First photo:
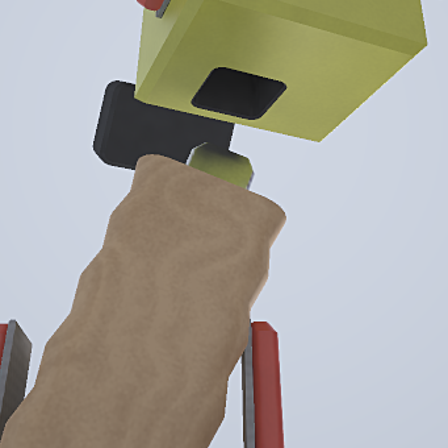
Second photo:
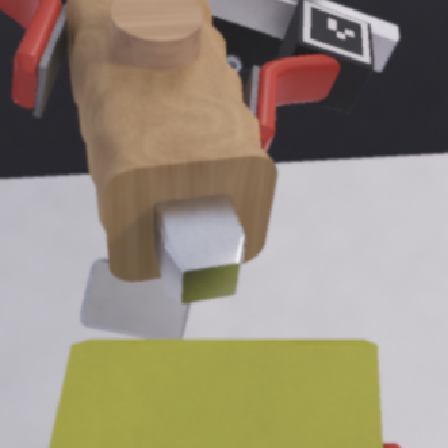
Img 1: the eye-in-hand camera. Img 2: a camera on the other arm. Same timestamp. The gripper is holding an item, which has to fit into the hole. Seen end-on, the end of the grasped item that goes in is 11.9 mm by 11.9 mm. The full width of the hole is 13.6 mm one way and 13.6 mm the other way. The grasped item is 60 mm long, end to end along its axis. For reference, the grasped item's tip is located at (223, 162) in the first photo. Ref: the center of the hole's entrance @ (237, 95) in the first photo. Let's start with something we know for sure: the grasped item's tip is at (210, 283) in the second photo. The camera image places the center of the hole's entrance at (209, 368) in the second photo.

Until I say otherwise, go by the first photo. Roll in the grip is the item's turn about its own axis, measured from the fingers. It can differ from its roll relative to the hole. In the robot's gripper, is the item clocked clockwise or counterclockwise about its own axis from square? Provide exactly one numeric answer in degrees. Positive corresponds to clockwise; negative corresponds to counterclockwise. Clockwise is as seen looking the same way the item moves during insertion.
12

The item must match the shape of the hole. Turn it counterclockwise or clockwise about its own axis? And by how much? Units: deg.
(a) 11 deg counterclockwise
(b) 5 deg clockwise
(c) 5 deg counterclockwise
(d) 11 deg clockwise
d

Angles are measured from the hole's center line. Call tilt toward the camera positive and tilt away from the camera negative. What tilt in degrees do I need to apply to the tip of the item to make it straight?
+8°

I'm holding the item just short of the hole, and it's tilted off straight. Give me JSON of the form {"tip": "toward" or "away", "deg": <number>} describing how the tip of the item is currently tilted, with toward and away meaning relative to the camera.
{"tip": "away", "deg": 8}

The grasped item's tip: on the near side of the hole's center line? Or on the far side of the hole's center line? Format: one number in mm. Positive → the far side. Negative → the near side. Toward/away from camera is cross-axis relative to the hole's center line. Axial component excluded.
6.3

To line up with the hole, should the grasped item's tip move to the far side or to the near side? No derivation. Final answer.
near side

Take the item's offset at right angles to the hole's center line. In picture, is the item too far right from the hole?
No

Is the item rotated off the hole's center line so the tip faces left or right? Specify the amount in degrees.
17 deg right

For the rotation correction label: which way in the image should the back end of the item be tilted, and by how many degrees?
Right, 17°
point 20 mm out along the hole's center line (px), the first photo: (236, 194)
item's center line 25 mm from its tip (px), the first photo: (175, 280)
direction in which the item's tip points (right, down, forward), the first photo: [0.31, -0.74, 0.60]
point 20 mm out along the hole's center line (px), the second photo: (219, 257)
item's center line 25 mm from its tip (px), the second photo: (174, 165)
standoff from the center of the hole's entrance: 10.7 mm
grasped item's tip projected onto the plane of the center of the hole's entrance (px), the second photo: (203, 348)
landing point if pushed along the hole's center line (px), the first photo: (224, 112)
